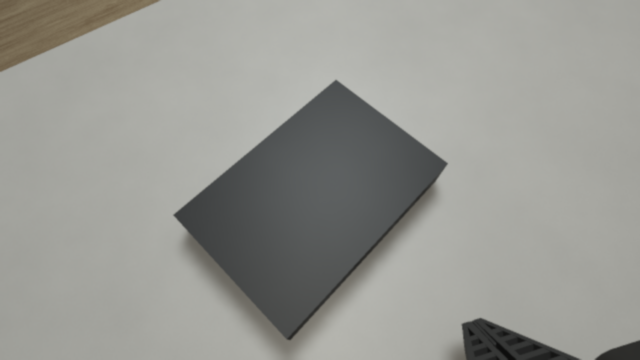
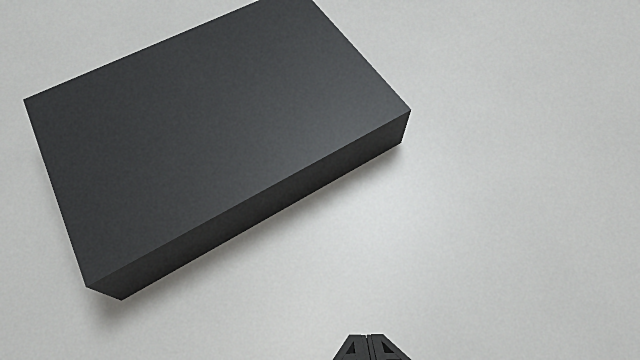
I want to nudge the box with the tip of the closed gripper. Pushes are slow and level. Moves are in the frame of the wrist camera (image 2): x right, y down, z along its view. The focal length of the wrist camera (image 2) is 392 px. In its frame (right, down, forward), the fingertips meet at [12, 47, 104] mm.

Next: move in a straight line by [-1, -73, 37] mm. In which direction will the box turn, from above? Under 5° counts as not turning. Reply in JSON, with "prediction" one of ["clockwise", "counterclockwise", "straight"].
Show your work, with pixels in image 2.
The push goes from [366, 356] to [350, 105].
In image 2, it goes mostly up.
The center of mass is at [220, 122]. Projected to the push's height, it's at [217, 115].
The push's line passes right of the center of mass.
Pushing up, right of the center of mass, turns it counterclockwise.
Answer: {"prediction": "counterclockwise"}

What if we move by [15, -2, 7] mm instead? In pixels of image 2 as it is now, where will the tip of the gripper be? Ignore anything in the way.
[415, 338]

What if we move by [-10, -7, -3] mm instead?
[329, 334]
